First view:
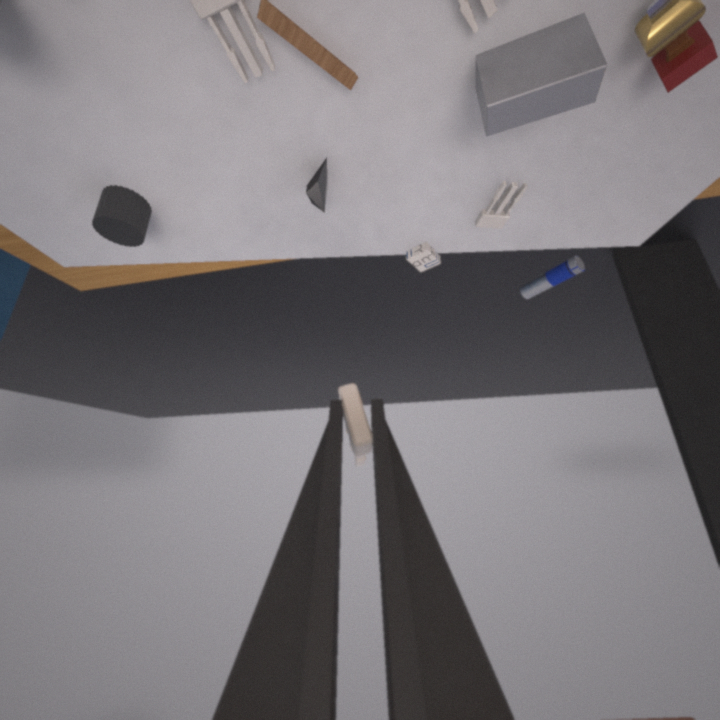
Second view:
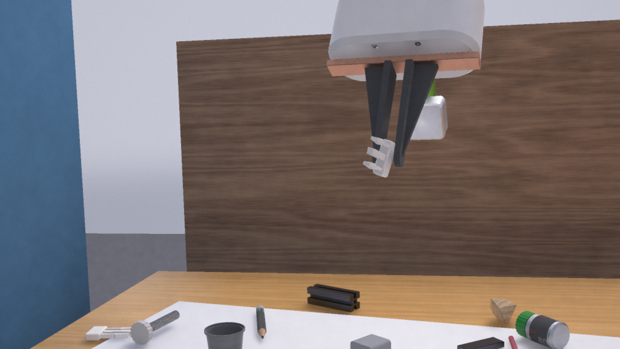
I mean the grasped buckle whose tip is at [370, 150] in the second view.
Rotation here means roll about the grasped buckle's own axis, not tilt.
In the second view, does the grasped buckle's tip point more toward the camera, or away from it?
toward

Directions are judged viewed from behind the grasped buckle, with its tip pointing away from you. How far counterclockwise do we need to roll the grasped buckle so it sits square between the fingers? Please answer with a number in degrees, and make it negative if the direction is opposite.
-15

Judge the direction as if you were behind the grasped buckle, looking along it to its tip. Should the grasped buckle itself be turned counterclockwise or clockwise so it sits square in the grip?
clockwise

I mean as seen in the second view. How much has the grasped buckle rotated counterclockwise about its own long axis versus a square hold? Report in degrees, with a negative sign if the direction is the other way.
-15

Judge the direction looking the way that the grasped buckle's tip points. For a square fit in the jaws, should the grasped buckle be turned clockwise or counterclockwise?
clockwise

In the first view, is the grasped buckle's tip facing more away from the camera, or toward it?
away
